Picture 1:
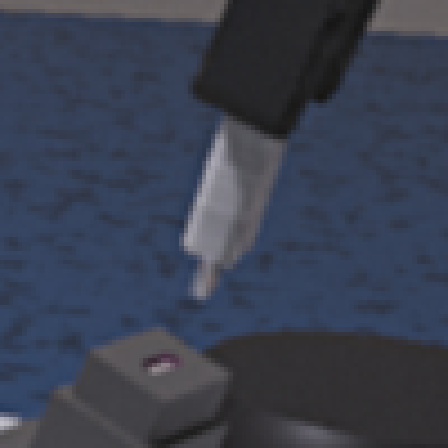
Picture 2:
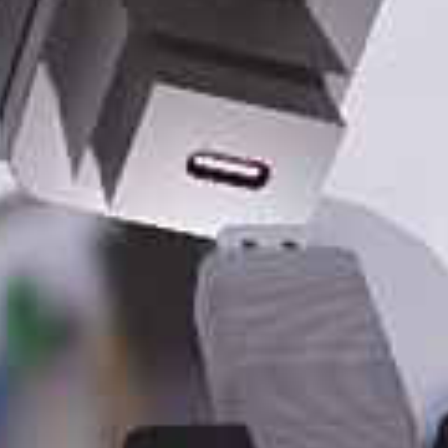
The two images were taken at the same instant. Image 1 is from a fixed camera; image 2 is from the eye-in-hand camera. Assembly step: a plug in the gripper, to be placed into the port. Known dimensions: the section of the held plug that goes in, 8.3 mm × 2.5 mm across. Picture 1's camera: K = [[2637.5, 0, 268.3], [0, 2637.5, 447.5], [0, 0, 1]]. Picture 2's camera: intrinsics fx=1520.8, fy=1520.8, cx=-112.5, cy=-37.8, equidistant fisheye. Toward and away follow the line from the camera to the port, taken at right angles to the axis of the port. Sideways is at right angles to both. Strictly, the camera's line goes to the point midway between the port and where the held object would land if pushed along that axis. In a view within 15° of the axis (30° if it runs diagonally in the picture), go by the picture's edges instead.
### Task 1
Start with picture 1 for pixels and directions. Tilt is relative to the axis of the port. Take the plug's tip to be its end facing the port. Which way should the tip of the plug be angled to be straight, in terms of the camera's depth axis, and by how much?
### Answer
Away from the camera, 1.9°

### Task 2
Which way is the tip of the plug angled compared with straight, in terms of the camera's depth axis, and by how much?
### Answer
Toward the camera, 1.9°

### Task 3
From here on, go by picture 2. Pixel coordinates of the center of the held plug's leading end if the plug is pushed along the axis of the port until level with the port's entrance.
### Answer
(230, 157)

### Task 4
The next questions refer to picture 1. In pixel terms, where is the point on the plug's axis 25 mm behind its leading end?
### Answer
(253, 137)

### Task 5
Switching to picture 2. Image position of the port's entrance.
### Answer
(228, 170)

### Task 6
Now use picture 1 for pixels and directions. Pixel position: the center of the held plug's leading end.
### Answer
(203, 289)

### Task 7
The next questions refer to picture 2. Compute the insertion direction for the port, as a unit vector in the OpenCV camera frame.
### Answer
[0.00, -0.37, 0.93]

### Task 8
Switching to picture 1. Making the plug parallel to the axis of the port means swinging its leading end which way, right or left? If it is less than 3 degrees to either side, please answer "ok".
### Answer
Left

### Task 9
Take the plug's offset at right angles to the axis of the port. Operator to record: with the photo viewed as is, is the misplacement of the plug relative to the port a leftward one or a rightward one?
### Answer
Rightward

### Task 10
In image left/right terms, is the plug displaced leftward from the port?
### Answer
No

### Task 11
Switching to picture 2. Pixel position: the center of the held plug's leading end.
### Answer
(260, 233)

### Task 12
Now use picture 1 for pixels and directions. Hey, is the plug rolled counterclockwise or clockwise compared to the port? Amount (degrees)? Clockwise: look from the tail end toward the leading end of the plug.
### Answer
Counterclockwise, 14.3 degrees

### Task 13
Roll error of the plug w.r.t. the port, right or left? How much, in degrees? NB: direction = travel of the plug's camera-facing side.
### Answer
Right, 14.3 degrees

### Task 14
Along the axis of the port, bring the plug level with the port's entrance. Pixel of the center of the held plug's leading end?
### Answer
(169, 367)

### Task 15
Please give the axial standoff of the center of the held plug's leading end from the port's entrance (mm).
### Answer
14.0 mm

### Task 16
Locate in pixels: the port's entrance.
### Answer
(161, 363)

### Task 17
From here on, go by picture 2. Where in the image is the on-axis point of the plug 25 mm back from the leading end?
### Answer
(316, 427)
